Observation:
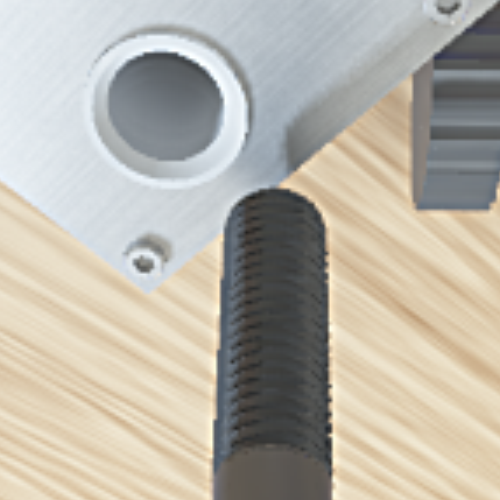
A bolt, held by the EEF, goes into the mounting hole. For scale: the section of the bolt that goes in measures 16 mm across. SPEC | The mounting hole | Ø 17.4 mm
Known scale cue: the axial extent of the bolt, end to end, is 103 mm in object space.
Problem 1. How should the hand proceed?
Move the bolt 17.2 mm left and 11.9 mm towards the camera. Then slide it straight in.
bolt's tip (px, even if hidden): [275, 230]
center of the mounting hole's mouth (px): [165, 116]
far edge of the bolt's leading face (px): [271, 269]
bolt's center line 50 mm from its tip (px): [272, 475]
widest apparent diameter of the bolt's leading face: 95 px
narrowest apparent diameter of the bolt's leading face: 81 px
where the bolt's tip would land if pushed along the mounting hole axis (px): [275, 197]
